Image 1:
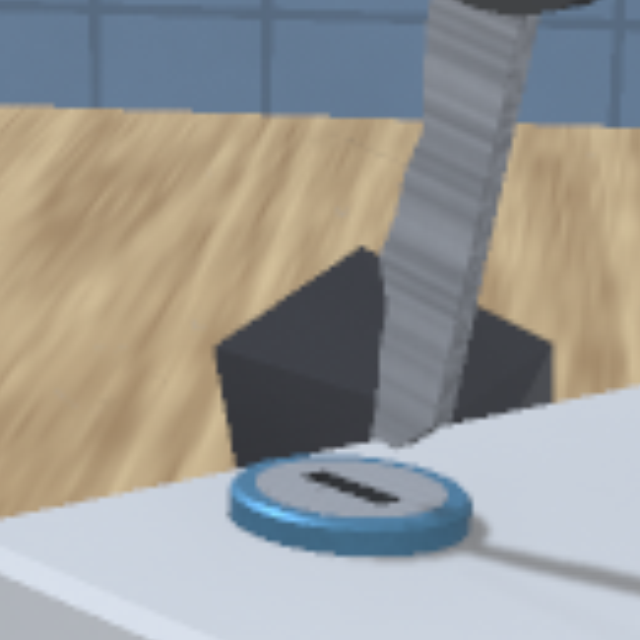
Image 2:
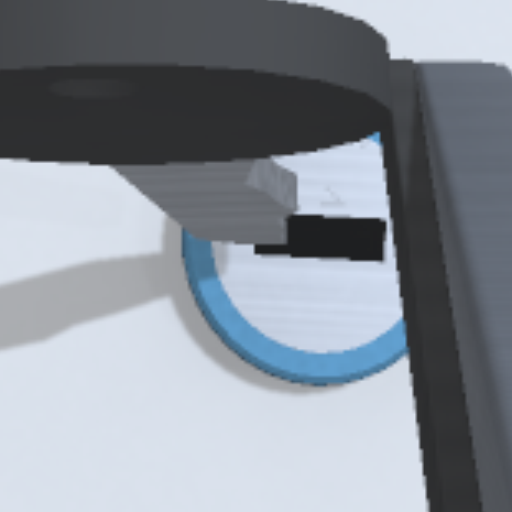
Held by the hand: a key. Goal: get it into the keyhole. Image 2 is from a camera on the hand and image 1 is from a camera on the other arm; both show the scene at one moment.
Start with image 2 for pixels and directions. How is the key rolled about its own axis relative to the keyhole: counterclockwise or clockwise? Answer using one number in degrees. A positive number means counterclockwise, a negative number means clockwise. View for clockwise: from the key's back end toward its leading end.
+3
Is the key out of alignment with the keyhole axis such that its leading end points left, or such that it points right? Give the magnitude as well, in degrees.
right, 11°
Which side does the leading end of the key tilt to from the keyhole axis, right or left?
right
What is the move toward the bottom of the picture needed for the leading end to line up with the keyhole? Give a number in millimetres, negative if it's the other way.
0
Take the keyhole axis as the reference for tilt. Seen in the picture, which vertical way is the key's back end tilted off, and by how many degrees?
Up, 3°
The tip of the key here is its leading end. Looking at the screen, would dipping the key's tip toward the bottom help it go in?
No
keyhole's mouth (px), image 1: (351,488)
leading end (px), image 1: (392,439)
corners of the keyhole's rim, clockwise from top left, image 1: (298,476), (323,470), (405,500), (379,505)
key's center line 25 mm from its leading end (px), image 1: (463,103)
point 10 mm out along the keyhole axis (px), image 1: (361,351)
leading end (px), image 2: (266,227)
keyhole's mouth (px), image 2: (320,236)
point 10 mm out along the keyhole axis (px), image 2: (333,221)
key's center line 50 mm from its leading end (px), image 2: (97,54)
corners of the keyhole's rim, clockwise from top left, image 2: (255,211), (385,219), (385,262), (254,254)
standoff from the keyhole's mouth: 4 mm
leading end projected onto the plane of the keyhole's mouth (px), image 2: (262,234)
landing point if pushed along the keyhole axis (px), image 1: (388,501)
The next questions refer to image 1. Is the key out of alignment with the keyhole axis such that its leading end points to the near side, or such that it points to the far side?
far side
